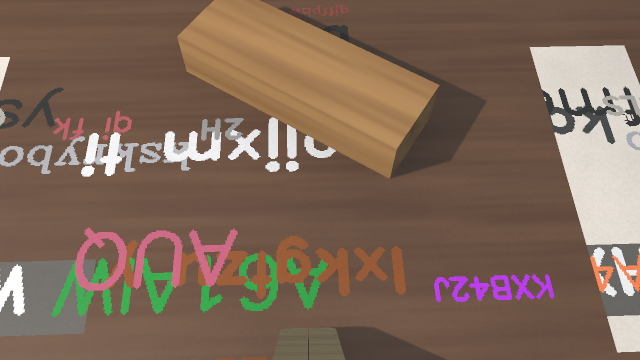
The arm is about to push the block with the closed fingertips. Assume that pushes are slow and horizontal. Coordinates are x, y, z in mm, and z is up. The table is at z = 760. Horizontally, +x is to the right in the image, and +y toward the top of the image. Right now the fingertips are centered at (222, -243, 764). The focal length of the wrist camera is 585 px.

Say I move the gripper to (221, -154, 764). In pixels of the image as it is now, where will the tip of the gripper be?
(306, 37)

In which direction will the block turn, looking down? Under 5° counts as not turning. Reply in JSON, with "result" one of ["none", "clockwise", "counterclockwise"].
{"result": "counterclockwise"}
